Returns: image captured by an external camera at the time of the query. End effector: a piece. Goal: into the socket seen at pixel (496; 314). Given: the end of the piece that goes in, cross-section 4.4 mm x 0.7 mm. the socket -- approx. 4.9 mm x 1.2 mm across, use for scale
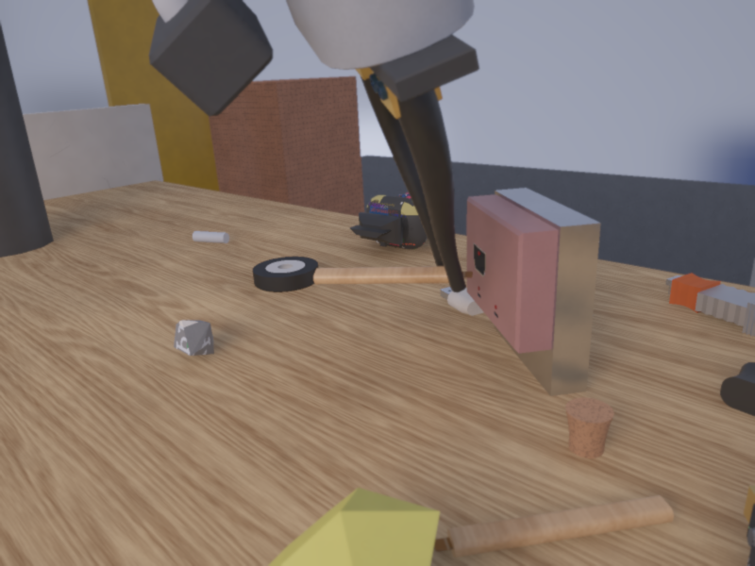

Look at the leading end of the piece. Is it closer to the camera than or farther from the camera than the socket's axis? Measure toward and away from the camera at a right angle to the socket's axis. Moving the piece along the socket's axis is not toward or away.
Closer
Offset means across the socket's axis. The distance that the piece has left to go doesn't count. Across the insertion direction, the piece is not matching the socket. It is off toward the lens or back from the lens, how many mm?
Toward the lens, 2.2 mm.
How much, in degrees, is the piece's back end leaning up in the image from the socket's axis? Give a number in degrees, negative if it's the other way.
6
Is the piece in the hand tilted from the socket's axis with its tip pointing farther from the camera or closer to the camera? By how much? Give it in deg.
20° closer
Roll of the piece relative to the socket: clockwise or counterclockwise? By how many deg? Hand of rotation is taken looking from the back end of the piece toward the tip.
Can't tell exactly from this view: probably between 22° clockwise and 25° counterclockwise. A closer look or another angle would help.
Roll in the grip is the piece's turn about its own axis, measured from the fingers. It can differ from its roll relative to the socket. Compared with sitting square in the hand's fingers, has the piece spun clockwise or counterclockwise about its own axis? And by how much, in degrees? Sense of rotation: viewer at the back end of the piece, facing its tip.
Unclear from this view: somewhere between 17° clockwise and 29° counterclockwise. I'd look again from closer, or from another side.
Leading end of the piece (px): [472, 274]
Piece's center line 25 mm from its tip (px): [416, 275]
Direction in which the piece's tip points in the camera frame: [0.97, -0.01, -0.23]
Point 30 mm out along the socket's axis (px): [430, 322]
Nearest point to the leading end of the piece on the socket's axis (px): [475, 316]
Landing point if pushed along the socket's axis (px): [492, 272]
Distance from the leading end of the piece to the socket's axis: 18.9 mm
